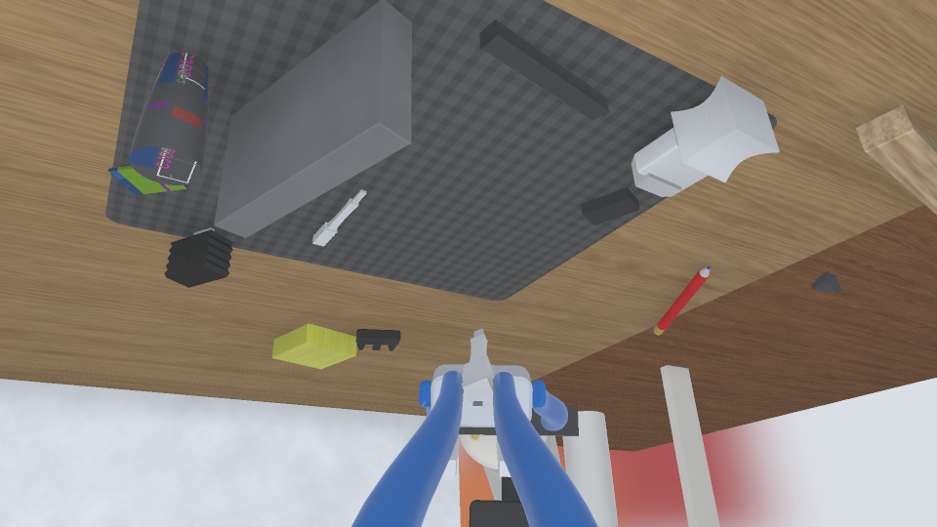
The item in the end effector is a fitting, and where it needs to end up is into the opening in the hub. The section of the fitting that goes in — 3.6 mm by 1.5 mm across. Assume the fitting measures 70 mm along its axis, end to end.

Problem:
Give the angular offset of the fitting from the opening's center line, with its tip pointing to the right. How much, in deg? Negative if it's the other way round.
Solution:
0
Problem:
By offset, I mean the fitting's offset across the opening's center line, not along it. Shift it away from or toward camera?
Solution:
Away
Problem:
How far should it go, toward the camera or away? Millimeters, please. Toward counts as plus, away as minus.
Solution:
-30 mm
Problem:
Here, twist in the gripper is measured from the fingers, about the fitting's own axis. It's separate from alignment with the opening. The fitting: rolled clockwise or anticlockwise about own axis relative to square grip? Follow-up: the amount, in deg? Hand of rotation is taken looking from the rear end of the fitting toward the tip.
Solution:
Can't tell exactly from this view: somewhere between 2° clockwise and 27° anticlockwise. A closer look or another angle would help.
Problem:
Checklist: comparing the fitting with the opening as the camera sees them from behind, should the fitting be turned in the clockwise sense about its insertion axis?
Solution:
Yes
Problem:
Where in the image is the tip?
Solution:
[479, 331]
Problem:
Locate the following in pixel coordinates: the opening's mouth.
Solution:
[477, 403]
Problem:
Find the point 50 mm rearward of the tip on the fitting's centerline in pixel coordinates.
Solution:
[478, 369]
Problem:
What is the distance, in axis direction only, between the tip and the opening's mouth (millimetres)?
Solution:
1 mm
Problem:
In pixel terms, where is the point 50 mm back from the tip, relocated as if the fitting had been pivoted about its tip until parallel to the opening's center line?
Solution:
[479, 370]
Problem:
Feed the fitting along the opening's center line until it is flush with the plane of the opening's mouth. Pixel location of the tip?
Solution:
[479, 331]
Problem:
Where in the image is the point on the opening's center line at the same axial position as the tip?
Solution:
[477, 404]
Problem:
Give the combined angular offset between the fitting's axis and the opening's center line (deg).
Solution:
0°
